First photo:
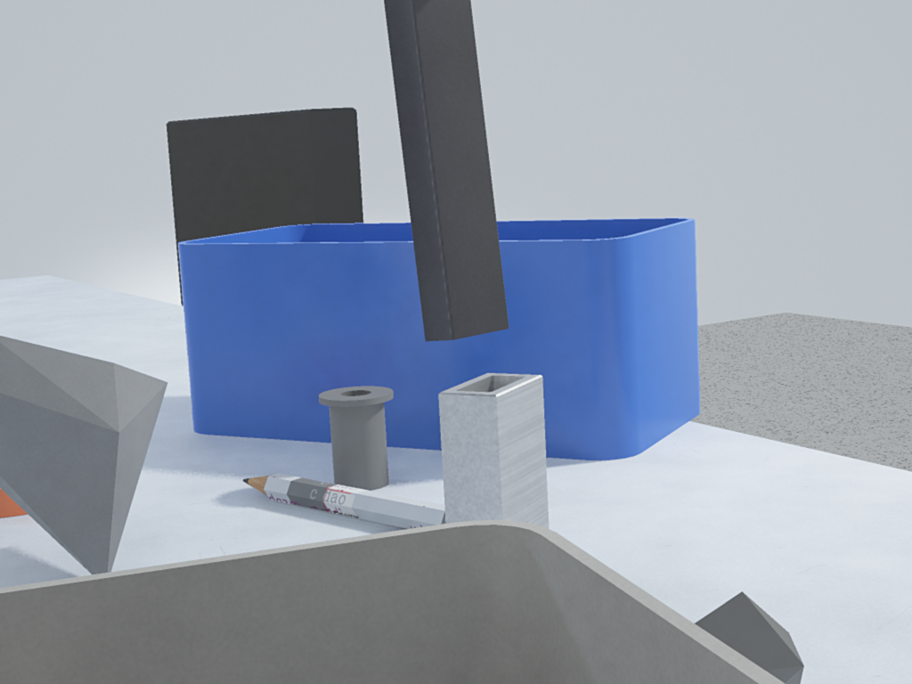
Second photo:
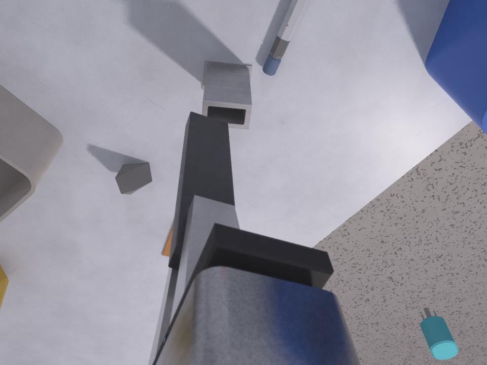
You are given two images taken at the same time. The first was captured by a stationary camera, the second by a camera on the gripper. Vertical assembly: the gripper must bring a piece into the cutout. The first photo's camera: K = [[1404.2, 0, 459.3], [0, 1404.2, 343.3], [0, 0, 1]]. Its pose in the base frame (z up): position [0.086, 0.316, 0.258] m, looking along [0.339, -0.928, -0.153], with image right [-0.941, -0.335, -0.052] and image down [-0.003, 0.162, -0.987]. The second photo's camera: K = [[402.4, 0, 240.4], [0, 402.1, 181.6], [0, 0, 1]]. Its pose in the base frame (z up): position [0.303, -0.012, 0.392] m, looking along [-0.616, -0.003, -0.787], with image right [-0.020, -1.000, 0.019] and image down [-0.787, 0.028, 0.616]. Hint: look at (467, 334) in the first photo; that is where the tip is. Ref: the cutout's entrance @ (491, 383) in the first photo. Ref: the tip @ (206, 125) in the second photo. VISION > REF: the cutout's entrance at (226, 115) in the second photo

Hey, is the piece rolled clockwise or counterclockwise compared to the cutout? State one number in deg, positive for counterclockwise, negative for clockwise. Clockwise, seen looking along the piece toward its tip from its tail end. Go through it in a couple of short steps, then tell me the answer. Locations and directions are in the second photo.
Across its tip, its midline runs from (187, 119) to (225, 131)
Matched to the cutout, that would run from (186, 123) to (226, 126)
So it's rolled about 15° clockwise
=> -15

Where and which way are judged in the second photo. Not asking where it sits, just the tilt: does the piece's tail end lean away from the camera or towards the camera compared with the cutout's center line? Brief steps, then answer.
Tip at (206, 125)
50 mm back along its center line: (205, 176)
If it were straight, that would be at (201, 185)
The difference has a component of 8.6 px towards the camera
At about 1.88 px/mm, that's 8.6 / 1.88 = 4.6 mm
Its tail end leans asin(4.6 / 50) = 5° that way, so its tip points away from the camera
=> Towards

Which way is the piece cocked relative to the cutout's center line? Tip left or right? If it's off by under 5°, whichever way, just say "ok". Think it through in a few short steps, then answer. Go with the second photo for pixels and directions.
Tip at (206, 125)
50 mm back along its center line: (205, 176)
If it were straight, that would be at (201, 185)
The difference has a component of 4.3 px right
At about 2.4 px/mm, that's 4.3 / 2.4 = 1.8 mm
Its tail end leans asin(1.8 / 50) = 2° that way, so its tip points left
=> ok

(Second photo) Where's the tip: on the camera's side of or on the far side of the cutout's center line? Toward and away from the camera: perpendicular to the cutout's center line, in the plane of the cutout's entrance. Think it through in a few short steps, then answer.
The second photo: tip at (206, 125), cutout at (226, 115)
The first photo: tip at (467, 334), cutout at (491, 383)
Let g be the gap along the axis, d the offset away from the second photo's camera, and s the offset to the right in the second photo
s ≈ -10.1 mm
In the second photo it looks 5.3 mm out along the axis: 0.48 g + 0.88 d + 0.04 s = 5.3
In the first photo it looks 11.8 mm out along the axis: 0.98 g - 0.08 d + 0.17 s = 11.8
Solving: g = 13.7 mm, d = -1.0 mm
=> Camera's side
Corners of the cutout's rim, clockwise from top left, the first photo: (454, 390), (492, 375), (527, 376), (490, 392)
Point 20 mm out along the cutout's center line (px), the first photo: (487, 302)
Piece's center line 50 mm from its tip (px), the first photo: (442, 124)
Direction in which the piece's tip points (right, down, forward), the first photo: [0.12, 0.99, 0.08]
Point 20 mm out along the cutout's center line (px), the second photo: (225, 134)
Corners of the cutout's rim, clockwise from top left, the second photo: (207, 105), (246, 109), (244, 124), (206, 121)
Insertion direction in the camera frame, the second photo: [-0.02, -0.62, 0.79]
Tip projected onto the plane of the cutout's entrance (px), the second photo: (208, 112)
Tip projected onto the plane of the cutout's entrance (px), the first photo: (470, 391)

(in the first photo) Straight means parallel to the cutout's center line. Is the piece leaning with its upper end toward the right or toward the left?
Its upper end is leaning toward the left.

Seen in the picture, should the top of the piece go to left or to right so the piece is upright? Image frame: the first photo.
right
